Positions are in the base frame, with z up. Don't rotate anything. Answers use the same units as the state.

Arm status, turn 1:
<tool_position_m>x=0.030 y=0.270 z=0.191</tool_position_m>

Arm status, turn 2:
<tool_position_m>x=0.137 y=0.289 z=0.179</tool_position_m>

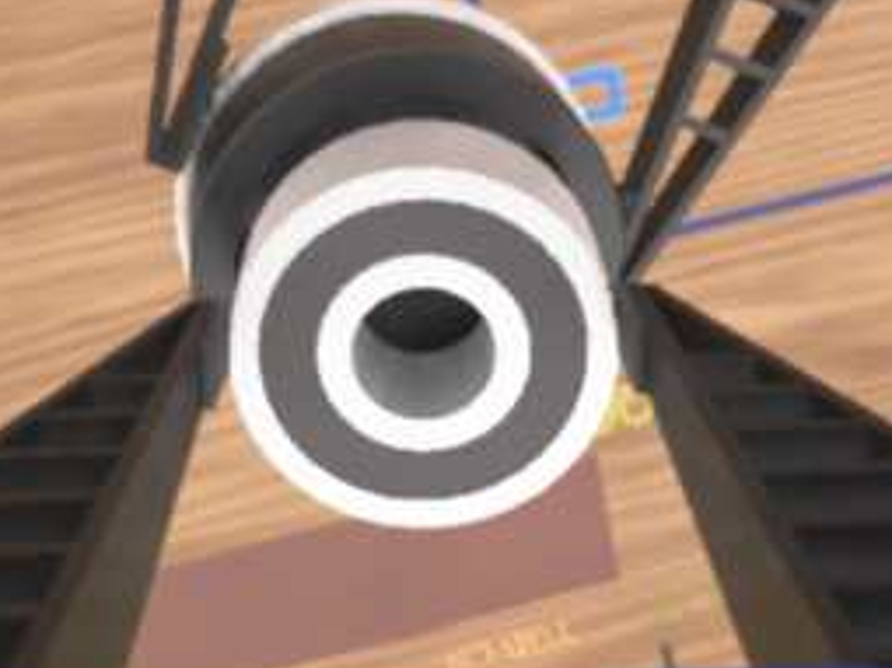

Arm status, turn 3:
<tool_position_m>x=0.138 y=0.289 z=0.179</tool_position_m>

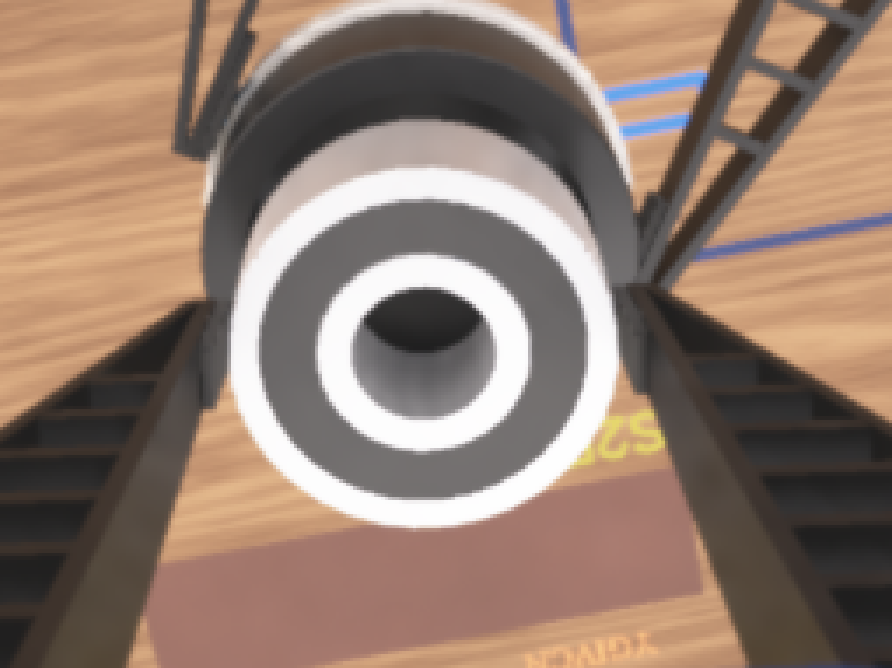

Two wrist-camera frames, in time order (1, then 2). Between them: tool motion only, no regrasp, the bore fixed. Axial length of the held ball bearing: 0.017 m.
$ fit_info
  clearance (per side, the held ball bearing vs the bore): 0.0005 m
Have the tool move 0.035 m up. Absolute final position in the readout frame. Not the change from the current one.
x=0.138 y=0.289 z=0.214
